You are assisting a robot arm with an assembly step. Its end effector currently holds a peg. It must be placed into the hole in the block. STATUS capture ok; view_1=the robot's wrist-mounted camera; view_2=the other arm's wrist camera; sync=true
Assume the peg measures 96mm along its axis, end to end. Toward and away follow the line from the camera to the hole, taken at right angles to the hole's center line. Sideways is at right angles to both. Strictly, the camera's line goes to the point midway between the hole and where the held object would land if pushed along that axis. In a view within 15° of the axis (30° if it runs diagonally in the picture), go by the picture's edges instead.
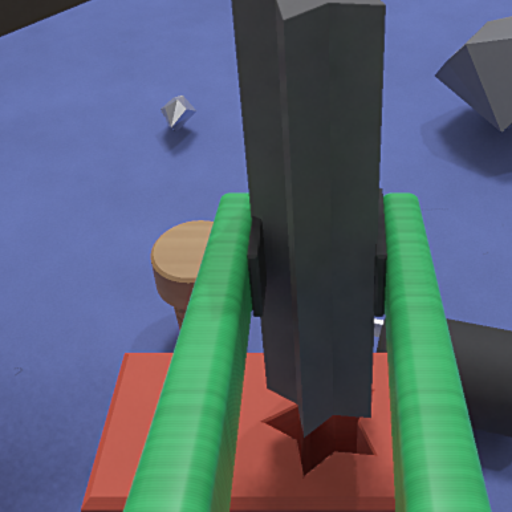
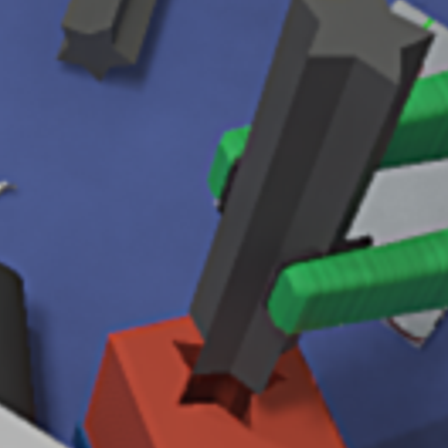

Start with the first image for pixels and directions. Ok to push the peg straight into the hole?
Yes. It's lined up and straight, so push it straight in.
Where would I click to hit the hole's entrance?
(324, 421)
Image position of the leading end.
(323, 388)
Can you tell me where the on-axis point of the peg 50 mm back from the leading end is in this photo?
(320, 218)
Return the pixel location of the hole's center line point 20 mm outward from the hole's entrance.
(323, 365)
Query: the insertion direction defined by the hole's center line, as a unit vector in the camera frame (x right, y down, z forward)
[0.00, 0.81, 0.58]
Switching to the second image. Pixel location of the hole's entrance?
(226, 373)
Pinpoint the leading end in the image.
(237, 345)
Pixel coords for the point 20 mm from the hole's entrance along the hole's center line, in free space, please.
(246, 324)
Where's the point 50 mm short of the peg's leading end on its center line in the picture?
(295, 201)
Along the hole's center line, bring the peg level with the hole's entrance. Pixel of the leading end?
(225, 373)
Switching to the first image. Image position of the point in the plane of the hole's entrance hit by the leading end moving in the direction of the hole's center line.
(324, 420)
